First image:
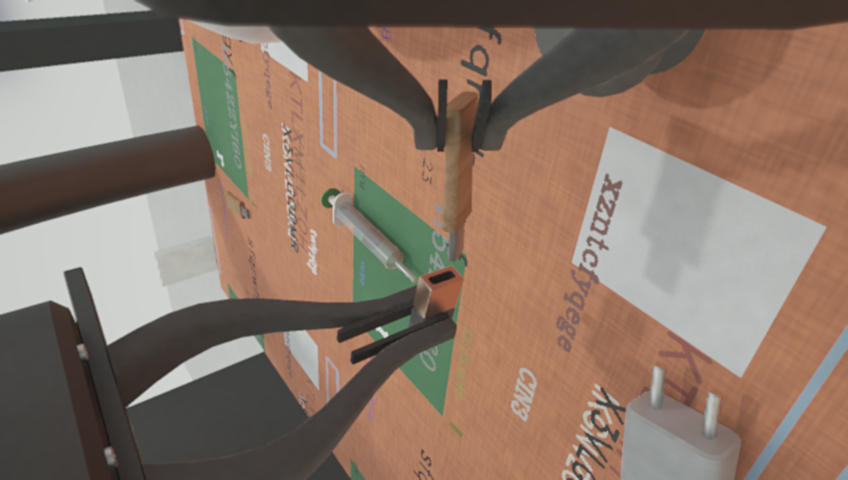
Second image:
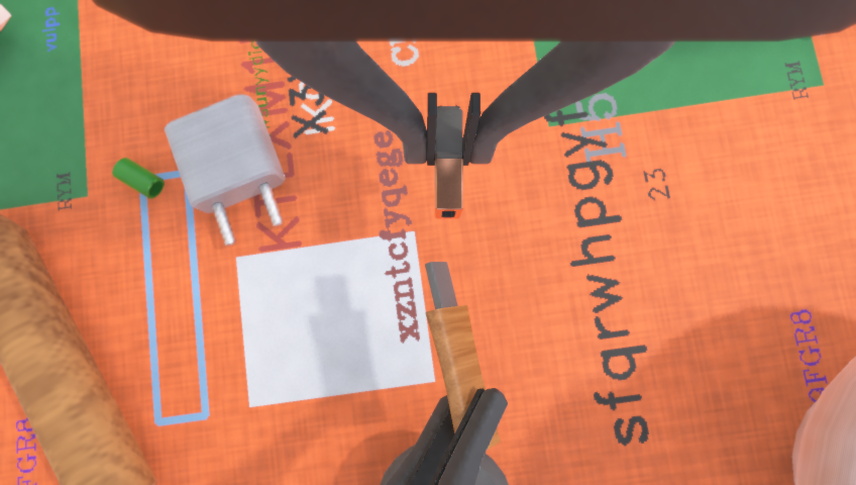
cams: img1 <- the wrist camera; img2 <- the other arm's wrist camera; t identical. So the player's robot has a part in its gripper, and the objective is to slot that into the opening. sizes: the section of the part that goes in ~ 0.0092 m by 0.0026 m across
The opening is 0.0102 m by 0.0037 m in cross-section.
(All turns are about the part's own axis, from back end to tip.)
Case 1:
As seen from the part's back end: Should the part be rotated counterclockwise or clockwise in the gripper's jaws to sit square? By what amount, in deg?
21° counterclockwise
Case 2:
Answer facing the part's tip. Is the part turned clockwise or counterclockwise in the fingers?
Counterclockwise
